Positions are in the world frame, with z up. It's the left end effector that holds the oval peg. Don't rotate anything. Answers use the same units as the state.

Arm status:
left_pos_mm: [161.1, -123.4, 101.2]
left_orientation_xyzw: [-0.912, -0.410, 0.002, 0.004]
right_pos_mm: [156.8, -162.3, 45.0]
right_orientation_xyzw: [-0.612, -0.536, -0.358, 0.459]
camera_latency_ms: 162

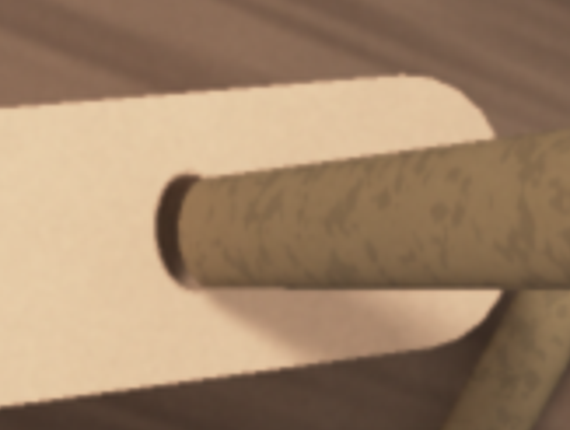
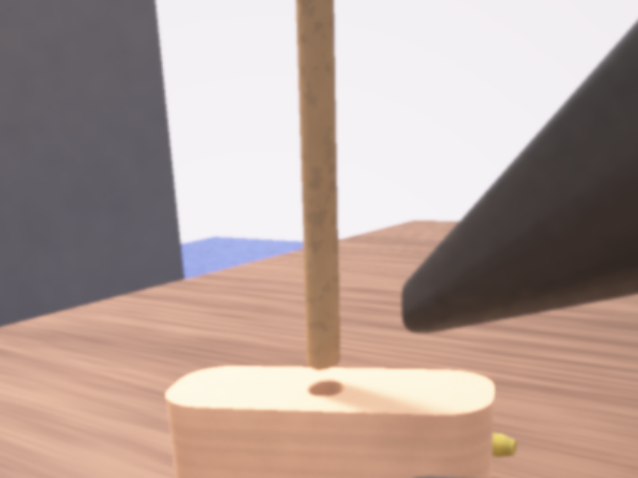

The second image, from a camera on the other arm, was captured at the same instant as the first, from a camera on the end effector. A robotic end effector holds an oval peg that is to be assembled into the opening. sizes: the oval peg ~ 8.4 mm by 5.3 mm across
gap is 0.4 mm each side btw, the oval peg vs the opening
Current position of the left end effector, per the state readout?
[161.1, -123.4, 101.2]

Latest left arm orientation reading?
[-0.912, -0.410, 0.002, 0.004]

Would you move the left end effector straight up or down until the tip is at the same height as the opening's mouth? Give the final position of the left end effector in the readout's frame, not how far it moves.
[161.1, -123.4, 97.1]
